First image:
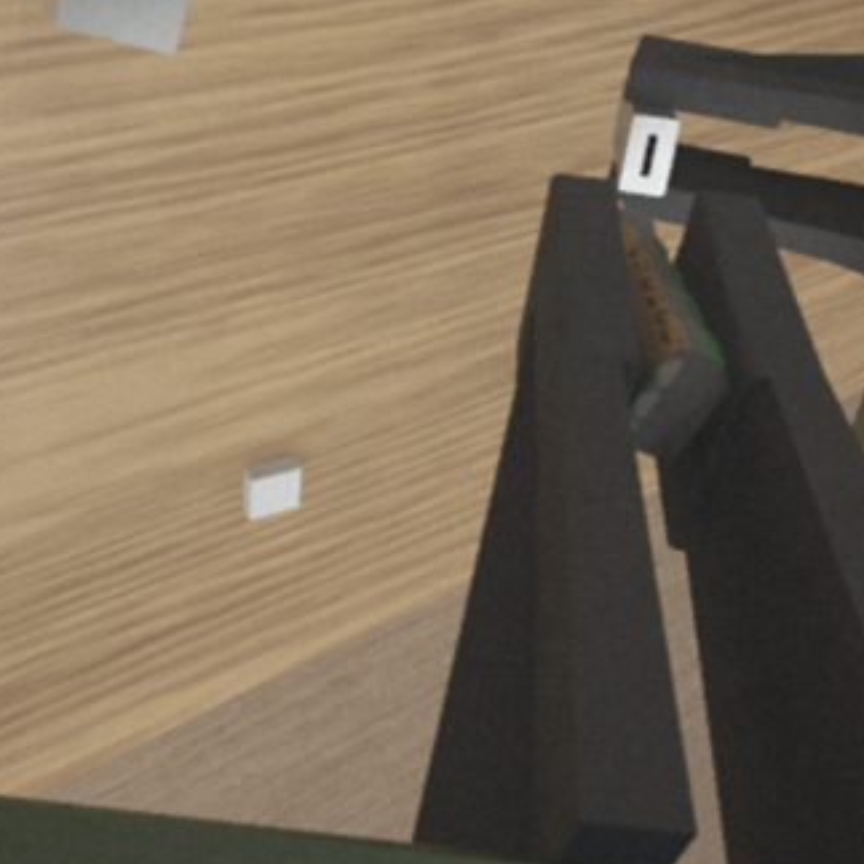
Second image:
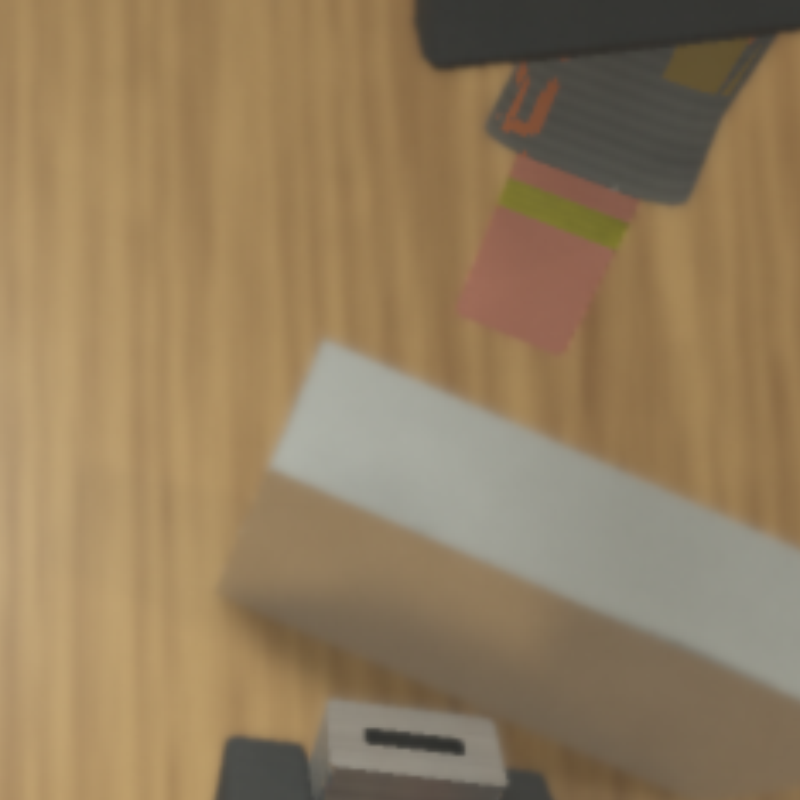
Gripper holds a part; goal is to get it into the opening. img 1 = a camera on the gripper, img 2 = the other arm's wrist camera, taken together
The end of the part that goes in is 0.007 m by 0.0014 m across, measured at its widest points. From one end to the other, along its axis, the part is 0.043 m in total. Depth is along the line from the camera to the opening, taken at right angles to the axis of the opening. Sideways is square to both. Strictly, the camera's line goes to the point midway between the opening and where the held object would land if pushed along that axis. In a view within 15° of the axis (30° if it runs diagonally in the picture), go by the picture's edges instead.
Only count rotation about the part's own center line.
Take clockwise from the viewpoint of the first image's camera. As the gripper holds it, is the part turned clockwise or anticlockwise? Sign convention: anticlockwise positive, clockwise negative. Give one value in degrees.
-22
